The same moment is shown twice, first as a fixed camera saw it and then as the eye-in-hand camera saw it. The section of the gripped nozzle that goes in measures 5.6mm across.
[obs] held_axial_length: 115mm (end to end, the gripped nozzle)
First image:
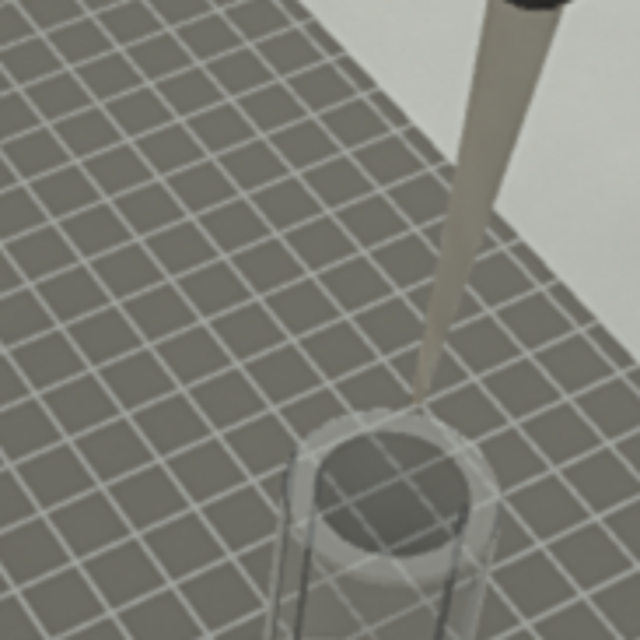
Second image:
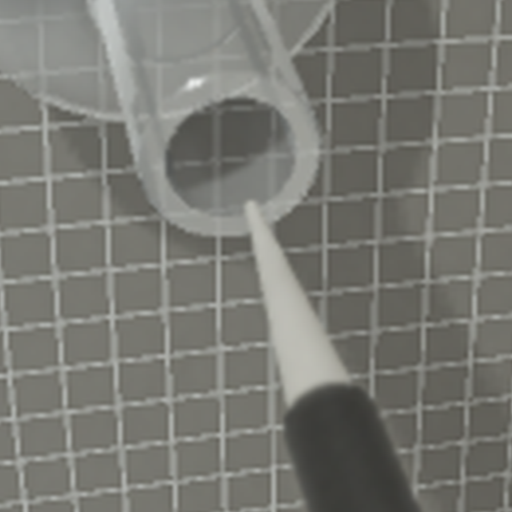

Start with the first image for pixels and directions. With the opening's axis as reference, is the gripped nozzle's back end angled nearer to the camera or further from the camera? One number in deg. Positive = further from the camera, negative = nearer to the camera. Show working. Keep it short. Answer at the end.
Tip at (417, 400)
30 mm back along its center line: (495, 112)
If it were straight, that would be at (464, 138)
The difference has a component of 34.1 px further from the camera
At about 9.48 px/mm, that's 34.1 / 9.48 = 3.6 mm
Its back end leans asin(3.6 / 30) = 7° that way, so its tip points nearer to the camera
Answer: 7

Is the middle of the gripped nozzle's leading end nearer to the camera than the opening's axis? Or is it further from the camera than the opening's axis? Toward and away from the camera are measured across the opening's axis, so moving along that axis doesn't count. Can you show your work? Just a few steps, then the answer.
The first image: tip at (417, 400), opening at (392, 492)
The second image: tip at (251, 206), opening at (231, 157)
Let g be the gap along the axis, d the offset away from the first image's camera, and s the offset to the right in the first image
s ≈ 0.7 mm
In the first image it looks 7.8 mm out along the axis: 0.61 g + 0.79 d = 7.8
In the second image it looks 4.9 mm out along the axis: 0.5 g - 0.75 d - 0.44 s = 4.9
Solving: g = 11.7 mm, d = 0.8 mm
Answer: Further

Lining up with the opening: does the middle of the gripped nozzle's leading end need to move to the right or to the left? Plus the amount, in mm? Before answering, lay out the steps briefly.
Tip at (417, 400), opening at (392, 492)
Gap along the axis ≈ 11.7 mm
Pushed straight in, it lands at (402, 487)
Its miss has a component of 8.8 px to the right
Scale that way ≈ 11.85 px/mm
Offset = 8.8 / 11.85 = 0.7 mm
Answer: 0.7 mm left

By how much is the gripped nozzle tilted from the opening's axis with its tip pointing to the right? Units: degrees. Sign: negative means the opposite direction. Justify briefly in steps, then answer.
Tip at (417, 400)
30 mm back along its center line: (495, 112)
If it were straight, that would be at (464, 138)
The difference has a component of 27.1 px to the right
At about 13.81 px/mm, that's 27.1 / 13.81 = 2.0 mm
Its back end leans asin(2.0 / 30) = 4° that way, so its tip points to the left
Answer: -4
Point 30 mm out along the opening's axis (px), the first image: (433, 253)
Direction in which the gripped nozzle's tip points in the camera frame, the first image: [-0.08, 0.73, 0.68]
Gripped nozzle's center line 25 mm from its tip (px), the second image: (293, 322)
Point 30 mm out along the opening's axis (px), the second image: (291, 322)
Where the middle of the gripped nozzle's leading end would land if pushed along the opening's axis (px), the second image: (230, 147)
